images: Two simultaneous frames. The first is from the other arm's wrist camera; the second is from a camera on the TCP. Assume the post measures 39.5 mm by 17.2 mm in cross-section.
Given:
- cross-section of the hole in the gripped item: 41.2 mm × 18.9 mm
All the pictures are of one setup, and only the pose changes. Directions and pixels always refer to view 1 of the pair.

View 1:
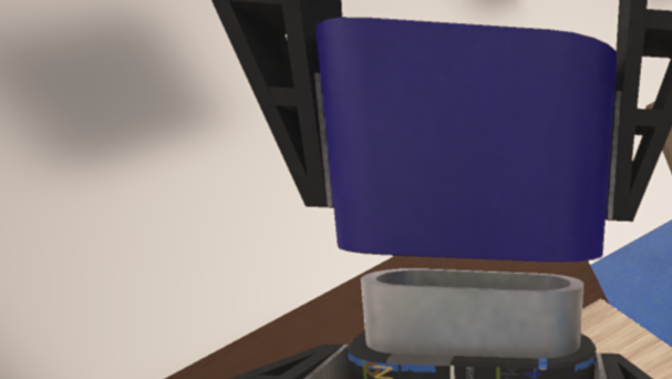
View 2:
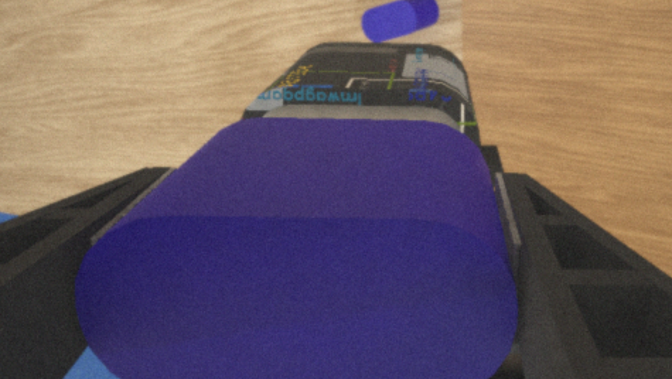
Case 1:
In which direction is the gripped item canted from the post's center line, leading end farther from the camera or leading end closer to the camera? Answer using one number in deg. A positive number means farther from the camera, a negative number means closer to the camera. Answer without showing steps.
0

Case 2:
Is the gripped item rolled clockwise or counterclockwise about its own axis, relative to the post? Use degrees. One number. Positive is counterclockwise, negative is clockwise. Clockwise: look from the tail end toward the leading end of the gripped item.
0

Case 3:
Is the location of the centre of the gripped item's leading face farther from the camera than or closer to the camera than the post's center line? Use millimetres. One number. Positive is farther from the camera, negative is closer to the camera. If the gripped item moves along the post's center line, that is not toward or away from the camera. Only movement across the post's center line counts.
0

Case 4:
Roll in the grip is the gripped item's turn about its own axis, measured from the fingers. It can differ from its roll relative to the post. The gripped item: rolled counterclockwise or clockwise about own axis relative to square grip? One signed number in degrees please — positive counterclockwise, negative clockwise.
0

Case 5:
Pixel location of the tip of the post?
(476, 279)

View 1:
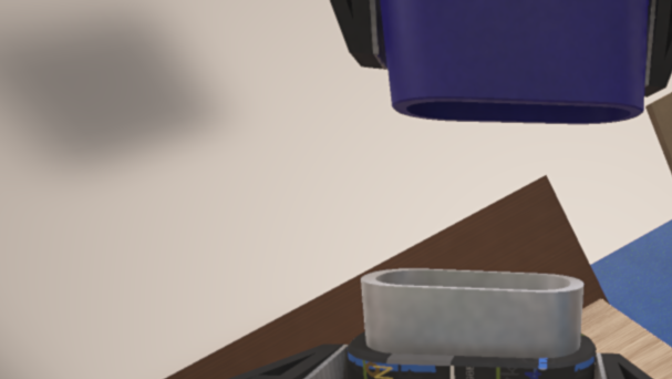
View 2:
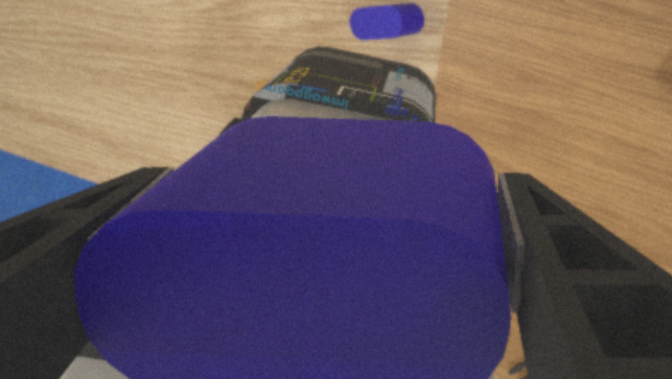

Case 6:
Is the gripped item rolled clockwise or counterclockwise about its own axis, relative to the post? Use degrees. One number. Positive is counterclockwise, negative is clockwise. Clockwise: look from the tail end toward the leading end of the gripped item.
+11

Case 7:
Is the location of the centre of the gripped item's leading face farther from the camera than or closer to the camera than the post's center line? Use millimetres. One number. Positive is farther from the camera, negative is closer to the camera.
+9

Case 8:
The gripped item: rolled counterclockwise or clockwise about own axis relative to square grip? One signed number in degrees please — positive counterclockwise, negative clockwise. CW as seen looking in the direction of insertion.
0

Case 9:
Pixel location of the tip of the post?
(476, 279)

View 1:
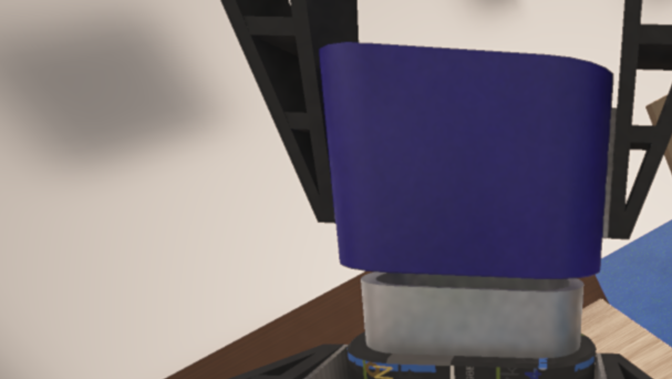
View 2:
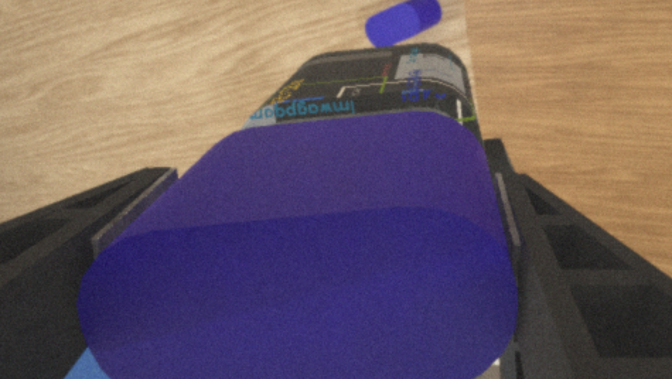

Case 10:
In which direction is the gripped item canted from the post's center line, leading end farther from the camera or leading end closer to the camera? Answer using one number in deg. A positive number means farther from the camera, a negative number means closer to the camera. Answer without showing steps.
0

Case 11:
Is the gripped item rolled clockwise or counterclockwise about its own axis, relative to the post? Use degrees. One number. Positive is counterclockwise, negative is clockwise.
0

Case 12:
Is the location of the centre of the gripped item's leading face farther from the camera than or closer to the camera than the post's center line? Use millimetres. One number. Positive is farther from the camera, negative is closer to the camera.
+1

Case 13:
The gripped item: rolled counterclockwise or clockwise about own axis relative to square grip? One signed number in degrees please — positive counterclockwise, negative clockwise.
+7

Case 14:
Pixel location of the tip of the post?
(476, 279)
